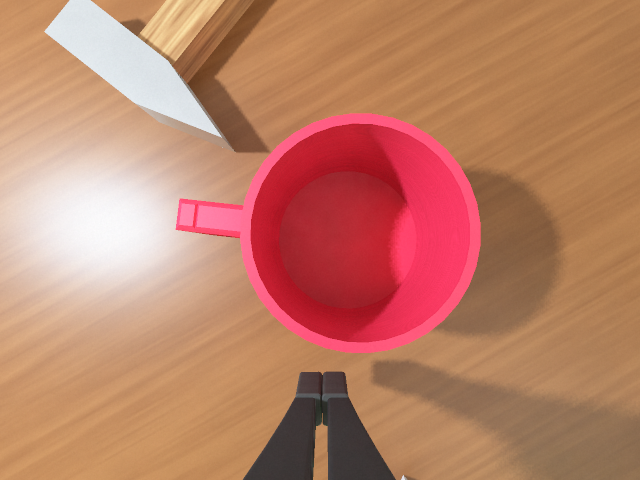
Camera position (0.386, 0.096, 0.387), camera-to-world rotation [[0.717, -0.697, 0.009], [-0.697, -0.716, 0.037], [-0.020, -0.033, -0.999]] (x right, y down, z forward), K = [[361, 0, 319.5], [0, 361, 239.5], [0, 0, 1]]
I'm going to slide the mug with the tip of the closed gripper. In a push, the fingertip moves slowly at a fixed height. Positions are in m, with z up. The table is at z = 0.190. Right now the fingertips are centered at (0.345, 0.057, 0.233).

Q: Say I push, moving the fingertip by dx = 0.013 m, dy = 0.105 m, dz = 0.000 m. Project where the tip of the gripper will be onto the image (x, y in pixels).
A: (175, 187)

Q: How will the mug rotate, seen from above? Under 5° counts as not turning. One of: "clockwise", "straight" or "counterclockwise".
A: clockwise
